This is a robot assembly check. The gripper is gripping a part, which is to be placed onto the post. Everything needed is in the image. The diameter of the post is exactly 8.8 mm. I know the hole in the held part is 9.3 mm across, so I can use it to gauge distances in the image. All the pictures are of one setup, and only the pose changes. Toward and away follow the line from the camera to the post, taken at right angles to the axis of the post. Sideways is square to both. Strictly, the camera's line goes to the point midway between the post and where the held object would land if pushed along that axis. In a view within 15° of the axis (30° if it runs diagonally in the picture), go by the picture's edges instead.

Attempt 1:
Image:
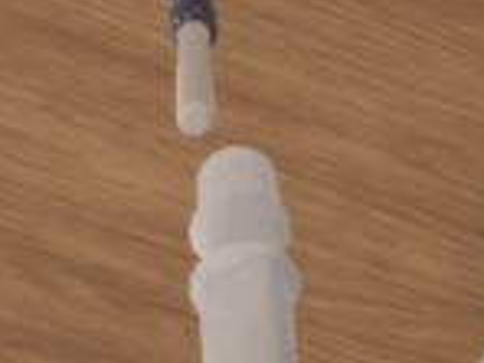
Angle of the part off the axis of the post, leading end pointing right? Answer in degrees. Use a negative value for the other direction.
1
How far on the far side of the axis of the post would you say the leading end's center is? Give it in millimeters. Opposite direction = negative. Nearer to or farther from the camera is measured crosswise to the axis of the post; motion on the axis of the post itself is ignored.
8
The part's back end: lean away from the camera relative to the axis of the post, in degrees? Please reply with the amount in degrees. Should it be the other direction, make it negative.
1
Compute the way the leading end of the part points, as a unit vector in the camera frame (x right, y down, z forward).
[-0.06, -0.47, 0.88]

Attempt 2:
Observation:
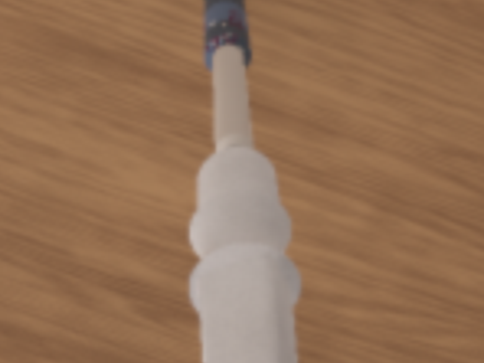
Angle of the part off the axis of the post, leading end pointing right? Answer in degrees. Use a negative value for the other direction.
0
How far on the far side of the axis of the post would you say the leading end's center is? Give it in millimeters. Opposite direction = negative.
0
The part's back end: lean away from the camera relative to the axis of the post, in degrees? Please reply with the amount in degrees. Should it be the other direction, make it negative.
0
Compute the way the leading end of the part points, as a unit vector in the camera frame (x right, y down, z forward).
[-0.06, -0.47, 0.88]

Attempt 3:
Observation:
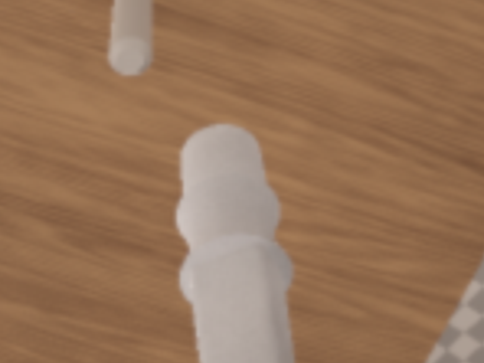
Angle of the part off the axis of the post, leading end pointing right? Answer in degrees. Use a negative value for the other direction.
0
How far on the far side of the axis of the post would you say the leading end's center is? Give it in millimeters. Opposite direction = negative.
21
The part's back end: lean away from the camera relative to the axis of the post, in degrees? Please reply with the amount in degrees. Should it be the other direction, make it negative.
0
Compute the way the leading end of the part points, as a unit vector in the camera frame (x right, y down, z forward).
[-0.11, -0.54, 0.83]

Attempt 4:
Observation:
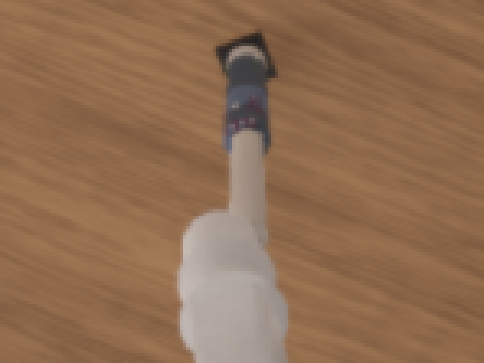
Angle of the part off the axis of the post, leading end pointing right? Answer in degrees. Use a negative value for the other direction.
-5
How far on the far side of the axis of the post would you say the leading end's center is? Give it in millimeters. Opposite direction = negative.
0
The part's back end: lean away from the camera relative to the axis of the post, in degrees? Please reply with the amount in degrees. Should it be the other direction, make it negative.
-9
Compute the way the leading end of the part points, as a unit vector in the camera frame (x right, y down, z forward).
[-0.11, -0.24, 0.96]

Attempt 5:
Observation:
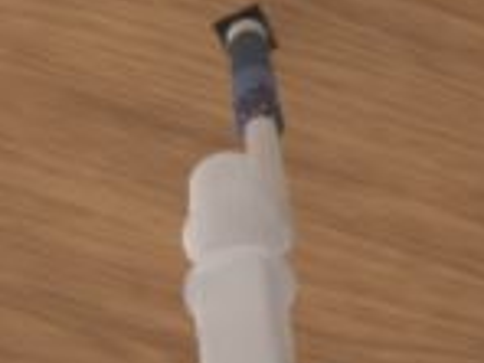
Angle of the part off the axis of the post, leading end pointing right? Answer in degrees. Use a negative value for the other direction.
-1
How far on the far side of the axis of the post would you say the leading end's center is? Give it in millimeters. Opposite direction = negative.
-17
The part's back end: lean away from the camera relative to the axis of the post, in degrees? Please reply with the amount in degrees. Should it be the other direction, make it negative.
-1
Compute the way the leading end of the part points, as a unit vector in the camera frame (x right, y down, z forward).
[-0.09, -0.45, 0.89]

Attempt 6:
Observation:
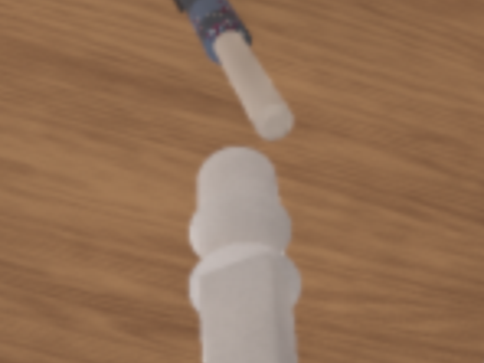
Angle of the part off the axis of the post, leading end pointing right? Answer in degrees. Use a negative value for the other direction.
10
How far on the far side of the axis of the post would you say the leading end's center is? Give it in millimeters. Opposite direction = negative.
2
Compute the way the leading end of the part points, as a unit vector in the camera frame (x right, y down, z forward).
[-0.06, -0.47, 0.88]

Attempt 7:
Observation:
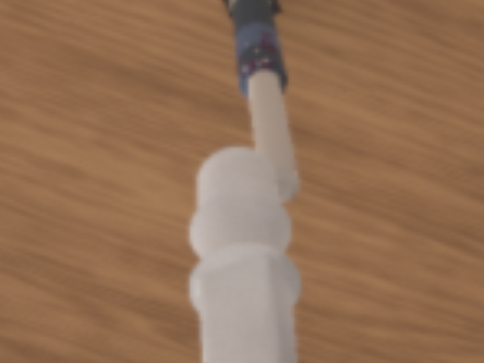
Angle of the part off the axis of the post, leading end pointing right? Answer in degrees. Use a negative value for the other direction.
0
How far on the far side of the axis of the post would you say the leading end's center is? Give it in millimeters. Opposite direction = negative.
-5
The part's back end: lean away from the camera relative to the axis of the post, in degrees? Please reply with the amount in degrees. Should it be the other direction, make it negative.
0
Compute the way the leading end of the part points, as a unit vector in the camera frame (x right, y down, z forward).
[-0.06, -0.47, 0.88]

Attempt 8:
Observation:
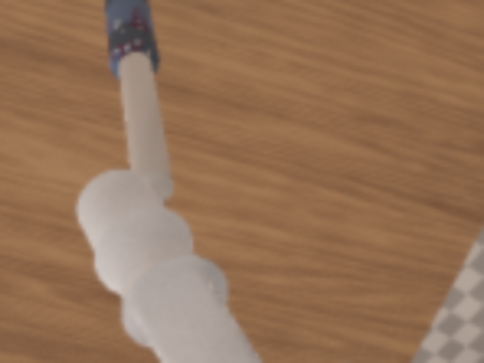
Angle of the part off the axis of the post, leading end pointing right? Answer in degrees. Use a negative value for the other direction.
-14
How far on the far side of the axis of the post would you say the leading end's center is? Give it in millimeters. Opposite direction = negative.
-2
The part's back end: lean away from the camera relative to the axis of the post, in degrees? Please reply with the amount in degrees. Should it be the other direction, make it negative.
-8
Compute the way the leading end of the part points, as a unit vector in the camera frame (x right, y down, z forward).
[-0.43, -0.40, 0.81]
